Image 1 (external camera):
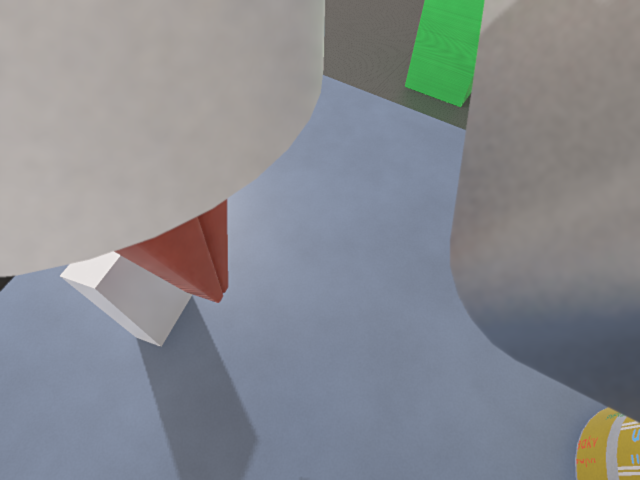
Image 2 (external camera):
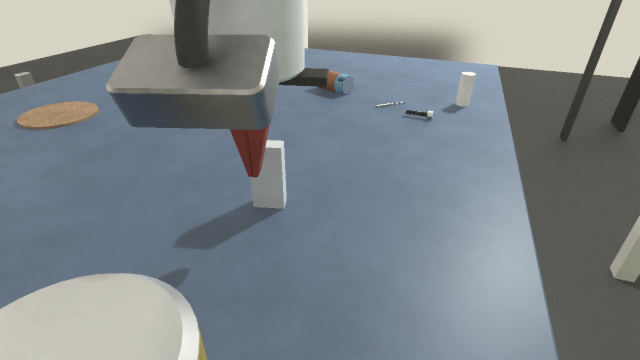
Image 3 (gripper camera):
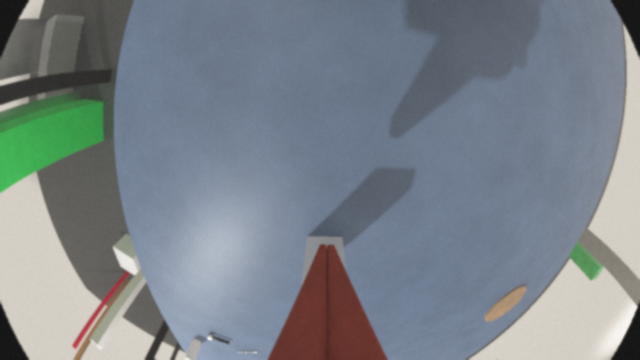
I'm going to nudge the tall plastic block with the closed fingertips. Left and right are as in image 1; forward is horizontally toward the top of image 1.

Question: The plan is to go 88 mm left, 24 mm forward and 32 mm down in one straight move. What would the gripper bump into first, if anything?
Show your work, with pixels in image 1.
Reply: Path of the gripper's tip: (207, 289) to (48, 273)
Height above the table: 57 mm to 25 mm
After 27 mm, a finger hits the tall plastic block at (114, 262).
Answer: The tall plastic block
